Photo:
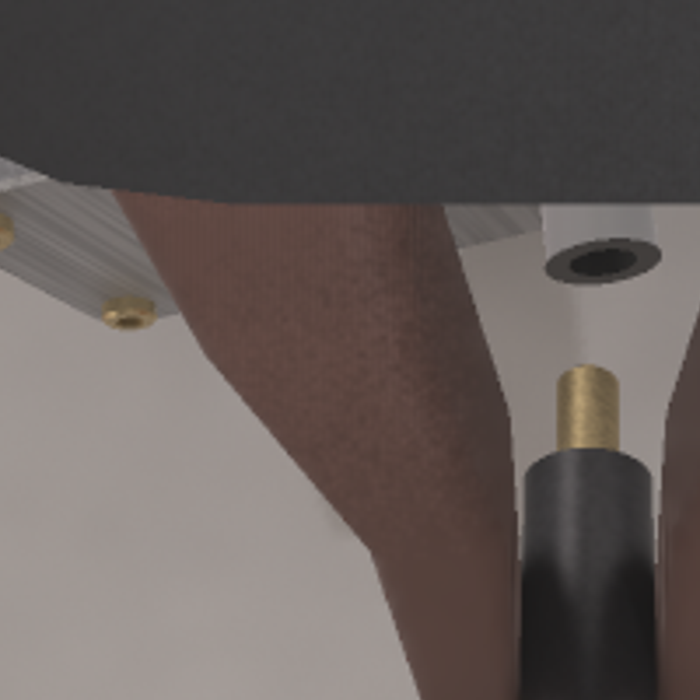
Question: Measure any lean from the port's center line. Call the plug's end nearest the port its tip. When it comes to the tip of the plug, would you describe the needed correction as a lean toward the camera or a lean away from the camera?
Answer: Toward
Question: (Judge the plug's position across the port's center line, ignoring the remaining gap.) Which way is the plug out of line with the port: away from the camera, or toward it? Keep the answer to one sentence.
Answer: It is out of line toward the camera.
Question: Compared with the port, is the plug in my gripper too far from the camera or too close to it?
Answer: It's too close to the camera.
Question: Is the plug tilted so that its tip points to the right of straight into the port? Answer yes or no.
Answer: yes
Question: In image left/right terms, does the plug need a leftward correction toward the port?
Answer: No
